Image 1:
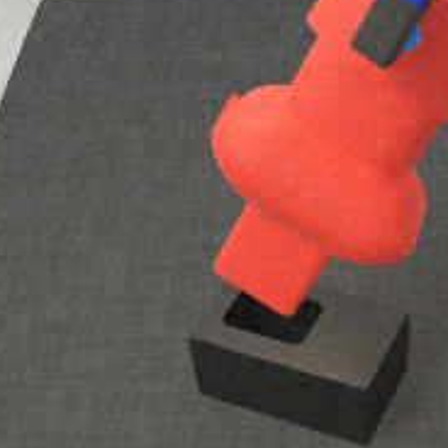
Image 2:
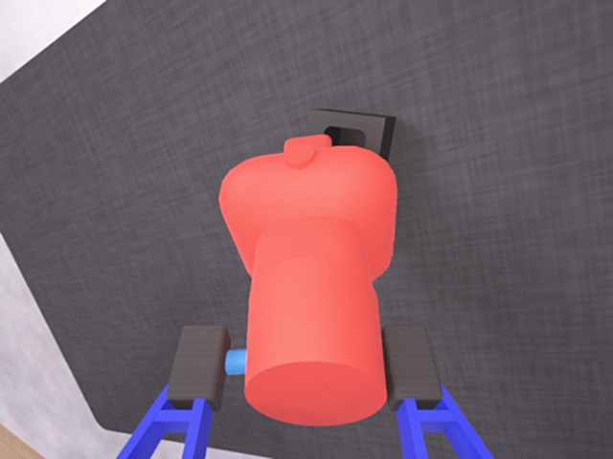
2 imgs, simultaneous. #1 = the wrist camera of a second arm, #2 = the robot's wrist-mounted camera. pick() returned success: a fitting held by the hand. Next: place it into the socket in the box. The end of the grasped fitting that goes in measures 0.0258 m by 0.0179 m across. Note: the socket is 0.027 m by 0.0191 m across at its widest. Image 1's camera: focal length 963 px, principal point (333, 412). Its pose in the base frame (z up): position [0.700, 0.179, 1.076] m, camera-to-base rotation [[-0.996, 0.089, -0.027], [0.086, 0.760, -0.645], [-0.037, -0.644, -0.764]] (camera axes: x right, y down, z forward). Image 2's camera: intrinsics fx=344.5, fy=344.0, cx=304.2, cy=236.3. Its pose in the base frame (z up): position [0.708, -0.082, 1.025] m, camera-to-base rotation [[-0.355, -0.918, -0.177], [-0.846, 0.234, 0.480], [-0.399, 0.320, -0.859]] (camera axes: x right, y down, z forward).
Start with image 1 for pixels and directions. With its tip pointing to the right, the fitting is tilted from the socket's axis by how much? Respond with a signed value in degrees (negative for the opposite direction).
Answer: -34

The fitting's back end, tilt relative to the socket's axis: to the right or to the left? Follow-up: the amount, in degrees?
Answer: 34° right

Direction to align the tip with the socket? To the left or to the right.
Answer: right

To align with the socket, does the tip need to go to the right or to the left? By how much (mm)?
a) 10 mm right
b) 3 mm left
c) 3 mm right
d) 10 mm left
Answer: c

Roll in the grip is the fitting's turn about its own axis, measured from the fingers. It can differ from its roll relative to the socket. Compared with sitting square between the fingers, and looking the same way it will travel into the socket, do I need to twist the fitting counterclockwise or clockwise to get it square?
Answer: clockwise

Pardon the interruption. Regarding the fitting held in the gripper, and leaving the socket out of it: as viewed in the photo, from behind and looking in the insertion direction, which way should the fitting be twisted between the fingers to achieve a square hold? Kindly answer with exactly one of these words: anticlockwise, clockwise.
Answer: clockwise

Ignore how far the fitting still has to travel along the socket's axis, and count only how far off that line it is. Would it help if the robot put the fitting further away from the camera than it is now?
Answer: Yes

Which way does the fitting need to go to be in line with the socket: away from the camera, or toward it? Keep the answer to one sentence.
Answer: It needs to go away from the camera.

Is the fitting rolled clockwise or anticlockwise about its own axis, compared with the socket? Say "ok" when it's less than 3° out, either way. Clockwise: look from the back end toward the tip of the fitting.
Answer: anticlockwise

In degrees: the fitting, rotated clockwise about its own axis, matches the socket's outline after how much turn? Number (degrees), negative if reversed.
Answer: +8

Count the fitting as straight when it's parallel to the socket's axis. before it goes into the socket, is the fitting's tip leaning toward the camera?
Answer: yes

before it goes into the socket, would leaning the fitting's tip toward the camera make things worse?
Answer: yes
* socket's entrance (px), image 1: (272, 313)
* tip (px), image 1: (258, 282)
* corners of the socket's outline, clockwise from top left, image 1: (247, 282), (327, 304), (300, 347), (218, 323)
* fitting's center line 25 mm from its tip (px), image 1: (301, 211)
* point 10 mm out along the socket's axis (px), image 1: (270, 288)
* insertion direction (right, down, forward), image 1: [0.04, 0.64, 0.76]
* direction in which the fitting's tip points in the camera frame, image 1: [-0.51, 0.70, 0.51]
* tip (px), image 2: (311, 163)
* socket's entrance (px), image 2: (341, 159)
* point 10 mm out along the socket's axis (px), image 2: (333, 162)
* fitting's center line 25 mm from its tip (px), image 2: (312, 204)
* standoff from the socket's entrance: 18 mm
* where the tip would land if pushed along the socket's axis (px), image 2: (326, 157)
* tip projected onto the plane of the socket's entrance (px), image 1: (263, 329)

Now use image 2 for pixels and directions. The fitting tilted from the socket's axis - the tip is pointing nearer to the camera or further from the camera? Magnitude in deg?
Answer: 11° further

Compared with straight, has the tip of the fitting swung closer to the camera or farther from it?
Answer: farther

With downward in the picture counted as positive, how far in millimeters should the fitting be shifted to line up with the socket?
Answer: +3 mm

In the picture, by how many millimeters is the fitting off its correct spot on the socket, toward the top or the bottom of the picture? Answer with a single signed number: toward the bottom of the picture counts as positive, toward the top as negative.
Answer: -3 mm
